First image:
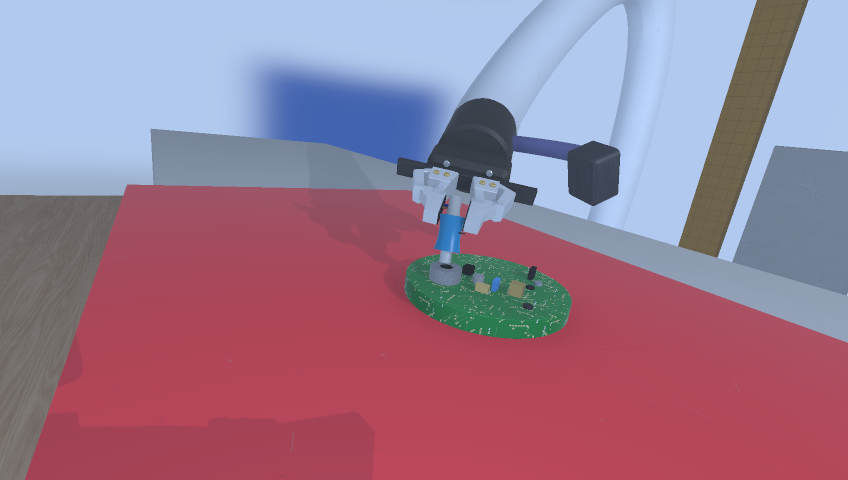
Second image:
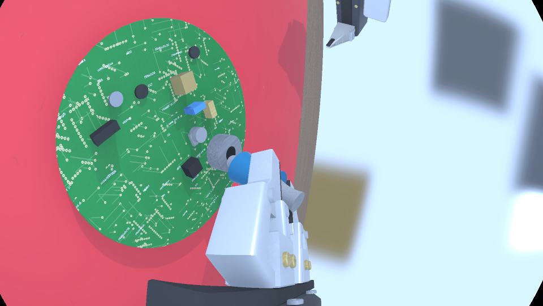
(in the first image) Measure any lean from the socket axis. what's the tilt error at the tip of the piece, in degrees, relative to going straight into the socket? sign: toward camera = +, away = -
+16°
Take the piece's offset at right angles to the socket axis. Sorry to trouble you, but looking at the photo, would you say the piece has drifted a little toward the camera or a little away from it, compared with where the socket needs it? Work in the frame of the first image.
away
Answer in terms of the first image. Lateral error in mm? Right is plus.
-2 mm
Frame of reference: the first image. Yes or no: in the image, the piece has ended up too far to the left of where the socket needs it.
Yes
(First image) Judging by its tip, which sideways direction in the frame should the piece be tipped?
Right
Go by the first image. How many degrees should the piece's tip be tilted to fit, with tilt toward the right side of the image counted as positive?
2°
